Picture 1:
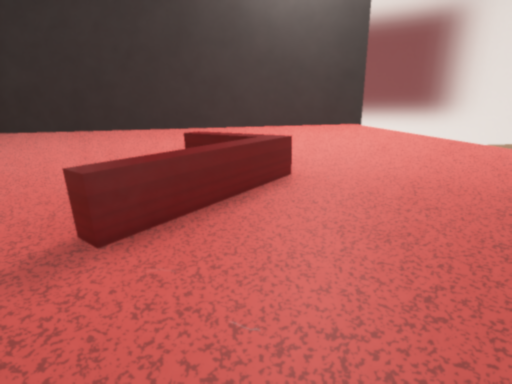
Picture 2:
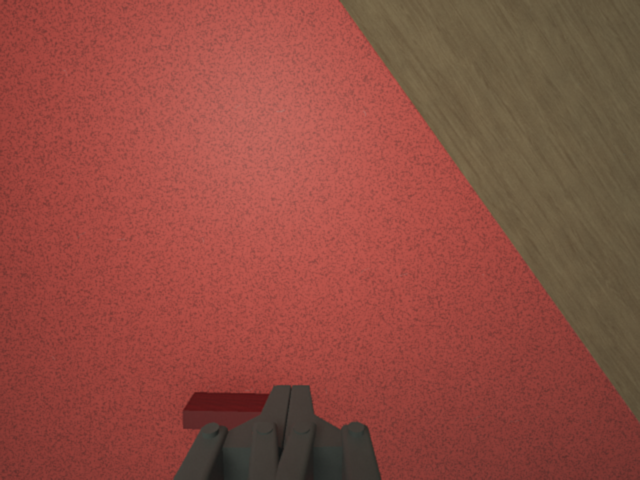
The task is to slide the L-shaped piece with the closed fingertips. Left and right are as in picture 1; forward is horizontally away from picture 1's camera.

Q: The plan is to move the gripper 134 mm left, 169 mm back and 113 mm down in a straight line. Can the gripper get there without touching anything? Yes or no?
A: Yes
